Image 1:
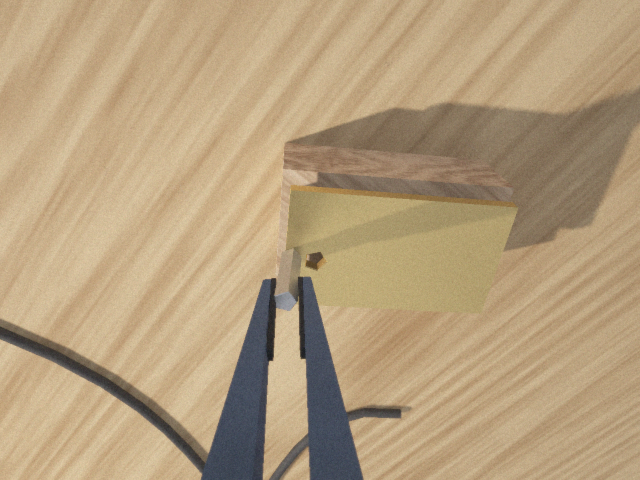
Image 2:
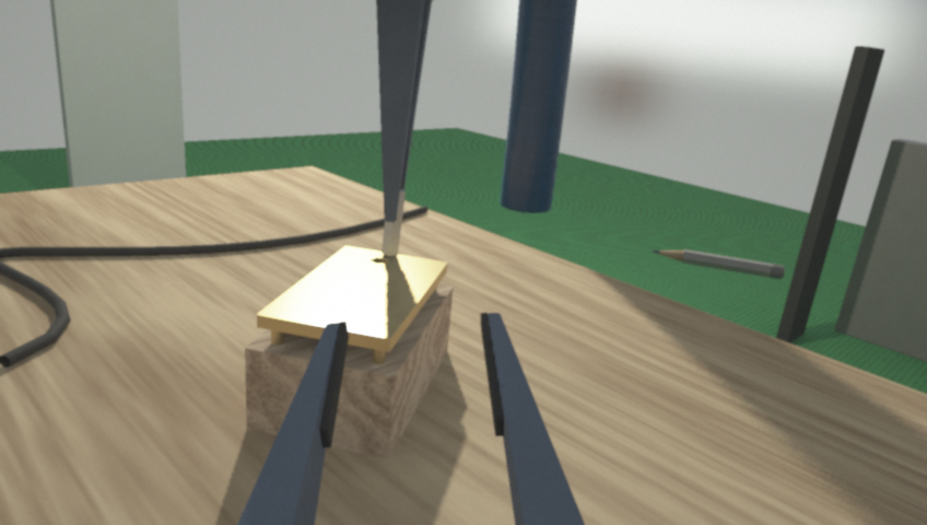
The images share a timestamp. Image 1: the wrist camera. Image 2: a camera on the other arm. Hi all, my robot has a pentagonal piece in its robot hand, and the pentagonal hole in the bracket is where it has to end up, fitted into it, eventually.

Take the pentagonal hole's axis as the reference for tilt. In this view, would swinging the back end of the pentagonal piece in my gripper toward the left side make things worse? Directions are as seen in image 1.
Yes
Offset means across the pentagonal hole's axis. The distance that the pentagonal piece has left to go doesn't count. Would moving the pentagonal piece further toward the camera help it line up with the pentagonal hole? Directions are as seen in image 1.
No
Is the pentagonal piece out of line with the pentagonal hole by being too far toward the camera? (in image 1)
Yes
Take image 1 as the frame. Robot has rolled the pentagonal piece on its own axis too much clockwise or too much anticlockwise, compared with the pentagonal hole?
anticlockwise
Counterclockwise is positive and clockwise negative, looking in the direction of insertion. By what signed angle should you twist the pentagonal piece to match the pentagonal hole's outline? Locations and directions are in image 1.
-8°
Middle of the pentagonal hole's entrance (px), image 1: (315, 261)
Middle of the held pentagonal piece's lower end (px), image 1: (291, 256)
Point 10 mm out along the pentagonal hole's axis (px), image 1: (316, 275)
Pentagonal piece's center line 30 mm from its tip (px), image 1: (285, 300)
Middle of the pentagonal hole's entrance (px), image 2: (379, 260)
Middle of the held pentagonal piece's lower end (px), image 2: (389, 253)
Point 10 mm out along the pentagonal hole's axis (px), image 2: (380, 240)
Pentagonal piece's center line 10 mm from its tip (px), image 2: (392, 233)
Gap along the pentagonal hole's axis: 0.4 mm
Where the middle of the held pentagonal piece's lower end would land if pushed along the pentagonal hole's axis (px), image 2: (389, 254)
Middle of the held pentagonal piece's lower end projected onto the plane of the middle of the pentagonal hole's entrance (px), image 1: (291, 256)
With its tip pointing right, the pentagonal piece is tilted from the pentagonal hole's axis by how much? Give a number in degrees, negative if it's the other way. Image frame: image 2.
-3
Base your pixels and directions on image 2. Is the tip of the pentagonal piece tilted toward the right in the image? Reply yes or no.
no
